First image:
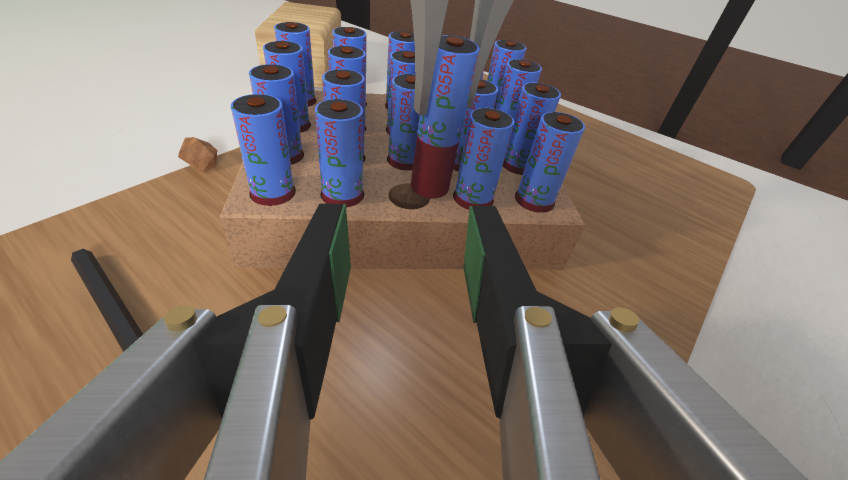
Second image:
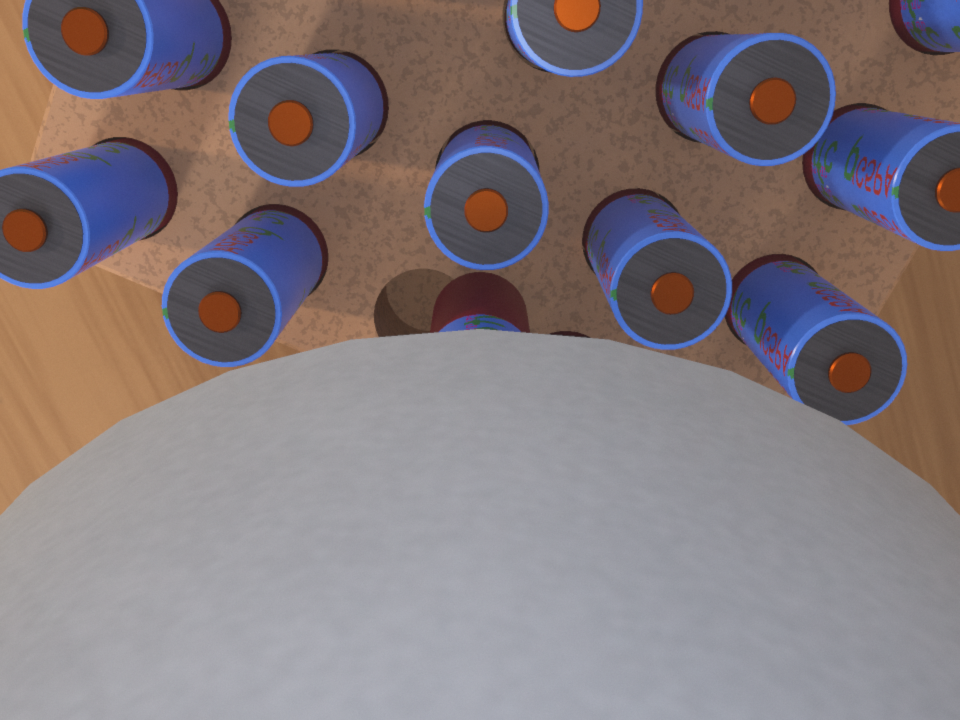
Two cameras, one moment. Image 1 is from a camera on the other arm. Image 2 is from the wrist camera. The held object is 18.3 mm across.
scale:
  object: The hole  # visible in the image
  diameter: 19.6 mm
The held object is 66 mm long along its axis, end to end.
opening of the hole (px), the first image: (409, 195)
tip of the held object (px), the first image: (429, 186)
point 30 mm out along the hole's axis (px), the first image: (415, 138)
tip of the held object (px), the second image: (479, 317)
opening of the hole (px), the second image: (423, 317)
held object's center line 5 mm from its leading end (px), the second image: (479, 325)
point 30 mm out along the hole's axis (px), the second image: (411, 365)
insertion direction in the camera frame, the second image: [0.01, -0.31, 0.95]
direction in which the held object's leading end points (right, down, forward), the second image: [0.00, -0.34, 0.94]
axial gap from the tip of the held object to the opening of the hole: 2 mm
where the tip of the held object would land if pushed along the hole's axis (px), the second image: (480, 314)
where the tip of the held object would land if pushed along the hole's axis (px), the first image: (429, 190)

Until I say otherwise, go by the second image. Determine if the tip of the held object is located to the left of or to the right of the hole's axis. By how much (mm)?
right, 11 mm

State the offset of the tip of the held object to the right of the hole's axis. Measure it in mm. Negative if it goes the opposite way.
11

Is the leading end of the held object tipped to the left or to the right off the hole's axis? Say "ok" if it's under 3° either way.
ok

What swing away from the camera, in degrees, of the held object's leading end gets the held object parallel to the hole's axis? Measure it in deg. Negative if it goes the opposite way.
2

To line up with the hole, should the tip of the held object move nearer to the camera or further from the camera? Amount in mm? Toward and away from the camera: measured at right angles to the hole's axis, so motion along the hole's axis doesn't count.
further, 2 mm

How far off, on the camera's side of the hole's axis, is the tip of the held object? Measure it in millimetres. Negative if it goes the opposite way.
2
